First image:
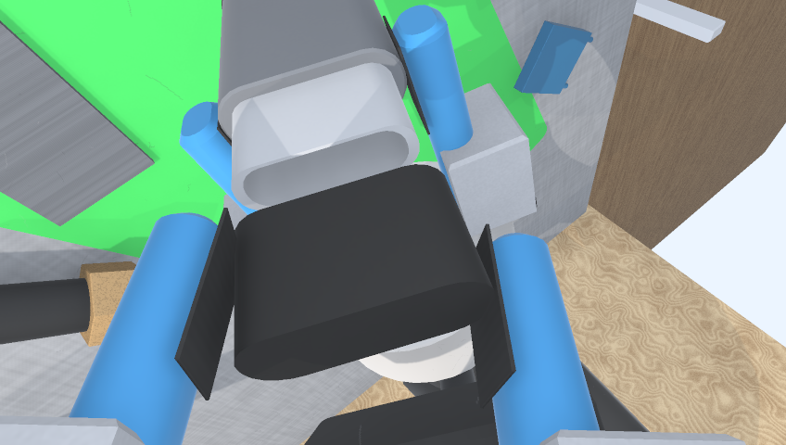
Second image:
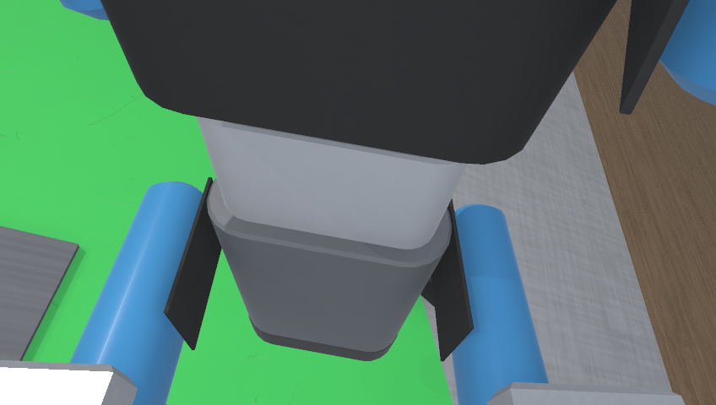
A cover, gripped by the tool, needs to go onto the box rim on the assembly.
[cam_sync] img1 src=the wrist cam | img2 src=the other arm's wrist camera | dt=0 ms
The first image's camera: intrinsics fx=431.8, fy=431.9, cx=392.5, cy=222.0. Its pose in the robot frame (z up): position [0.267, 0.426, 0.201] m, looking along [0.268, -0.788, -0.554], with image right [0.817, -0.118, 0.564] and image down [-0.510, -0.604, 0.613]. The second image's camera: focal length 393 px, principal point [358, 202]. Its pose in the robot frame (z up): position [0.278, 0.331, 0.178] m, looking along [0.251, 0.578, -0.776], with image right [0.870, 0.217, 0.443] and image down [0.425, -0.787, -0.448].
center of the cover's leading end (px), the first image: [343, 215]
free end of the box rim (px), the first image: [327, 170]
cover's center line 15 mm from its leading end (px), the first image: [357, 282]
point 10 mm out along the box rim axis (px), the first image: [334, 209]
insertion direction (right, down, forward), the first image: [-0.22, -0.76, 0.61]
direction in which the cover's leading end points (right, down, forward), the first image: [-0.22, -0.76, 0.61]
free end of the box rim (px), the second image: [336, 111]
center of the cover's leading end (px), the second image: [337, 85]
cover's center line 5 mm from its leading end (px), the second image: [340, 42]
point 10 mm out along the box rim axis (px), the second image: [340, 40]
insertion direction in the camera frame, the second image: [-0.09, 0.57, 0.81]
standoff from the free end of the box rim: 7.8 mm
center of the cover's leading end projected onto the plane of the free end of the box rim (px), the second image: [334, 138]
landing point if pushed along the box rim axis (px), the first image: [337, 185]

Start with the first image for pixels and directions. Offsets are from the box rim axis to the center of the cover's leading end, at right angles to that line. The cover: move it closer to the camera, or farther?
Closer

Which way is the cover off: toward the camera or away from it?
Away from the camera, 4.6 mm.

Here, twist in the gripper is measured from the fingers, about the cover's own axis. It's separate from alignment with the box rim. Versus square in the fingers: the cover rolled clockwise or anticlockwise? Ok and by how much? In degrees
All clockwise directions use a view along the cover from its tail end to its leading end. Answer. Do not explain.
17 deg anticlockwise

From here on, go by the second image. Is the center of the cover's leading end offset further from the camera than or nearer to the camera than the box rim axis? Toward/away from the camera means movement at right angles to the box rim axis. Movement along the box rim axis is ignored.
nearer
